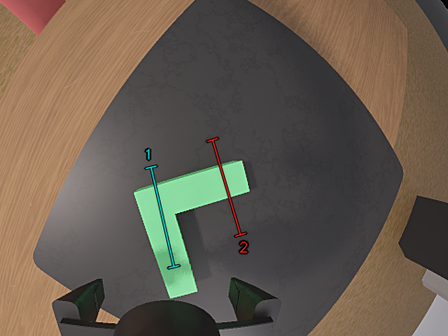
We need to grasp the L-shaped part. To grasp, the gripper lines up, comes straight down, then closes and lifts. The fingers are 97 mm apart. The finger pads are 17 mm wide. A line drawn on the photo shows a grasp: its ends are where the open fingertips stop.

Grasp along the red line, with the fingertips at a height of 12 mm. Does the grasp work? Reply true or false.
true
